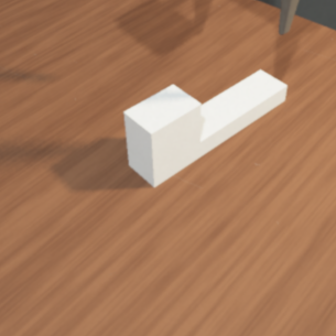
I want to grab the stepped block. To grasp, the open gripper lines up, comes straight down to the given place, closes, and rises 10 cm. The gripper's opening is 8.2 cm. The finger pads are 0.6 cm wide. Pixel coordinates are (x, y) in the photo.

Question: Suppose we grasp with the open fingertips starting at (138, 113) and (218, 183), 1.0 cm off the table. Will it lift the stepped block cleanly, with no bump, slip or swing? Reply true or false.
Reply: true
